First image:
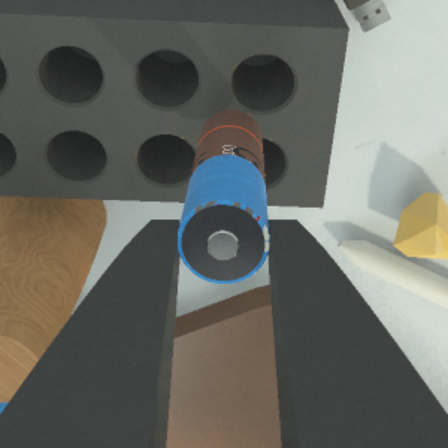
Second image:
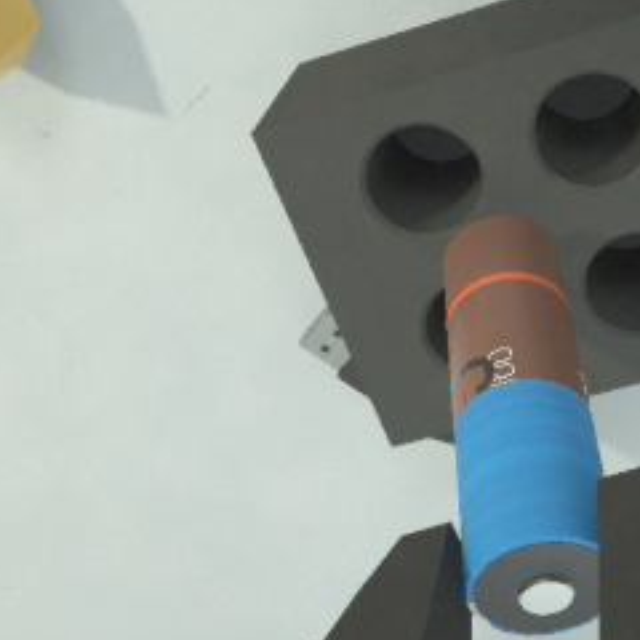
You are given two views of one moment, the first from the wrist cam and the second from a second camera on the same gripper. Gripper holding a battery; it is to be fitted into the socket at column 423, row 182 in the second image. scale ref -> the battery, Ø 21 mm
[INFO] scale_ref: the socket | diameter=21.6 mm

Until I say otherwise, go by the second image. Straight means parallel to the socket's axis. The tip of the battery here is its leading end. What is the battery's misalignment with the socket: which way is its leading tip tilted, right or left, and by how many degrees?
Left, 8 degrees

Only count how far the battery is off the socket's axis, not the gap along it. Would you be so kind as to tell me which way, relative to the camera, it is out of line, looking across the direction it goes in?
Away from the camera

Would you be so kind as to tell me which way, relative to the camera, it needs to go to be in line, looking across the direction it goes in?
Toward the camera

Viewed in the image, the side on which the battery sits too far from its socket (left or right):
Right

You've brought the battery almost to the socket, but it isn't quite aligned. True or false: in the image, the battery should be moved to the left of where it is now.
True

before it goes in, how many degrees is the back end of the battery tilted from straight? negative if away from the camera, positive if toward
-10°

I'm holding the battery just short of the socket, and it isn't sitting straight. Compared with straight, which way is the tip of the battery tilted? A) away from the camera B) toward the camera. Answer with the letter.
B

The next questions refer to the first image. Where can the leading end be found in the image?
x=231, y=139

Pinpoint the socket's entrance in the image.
x=256, y=164

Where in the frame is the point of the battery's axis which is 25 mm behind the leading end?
x=228, y=167

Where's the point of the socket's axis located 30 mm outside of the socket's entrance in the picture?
x=260, y=218

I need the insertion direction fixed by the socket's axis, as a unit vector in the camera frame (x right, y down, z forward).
[0.00, -0.43, 0.90]

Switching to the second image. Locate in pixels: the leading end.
x=501, y=261

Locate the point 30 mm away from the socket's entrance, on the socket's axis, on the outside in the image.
x=406, y=255

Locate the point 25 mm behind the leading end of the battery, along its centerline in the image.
x=513, y=354

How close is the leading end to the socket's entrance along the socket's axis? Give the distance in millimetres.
8.4 mm

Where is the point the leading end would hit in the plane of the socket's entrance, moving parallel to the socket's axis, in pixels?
x=502, y=241

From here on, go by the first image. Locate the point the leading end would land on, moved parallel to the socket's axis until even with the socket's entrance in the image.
x=230, y=126

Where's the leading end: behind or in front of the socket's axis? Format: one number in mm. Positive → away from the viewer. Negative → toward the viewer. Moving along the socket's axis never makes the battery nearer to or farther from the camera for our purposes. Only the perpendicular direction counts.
-16.6

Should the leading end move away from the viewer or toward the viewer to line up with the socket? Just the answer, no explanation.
Away
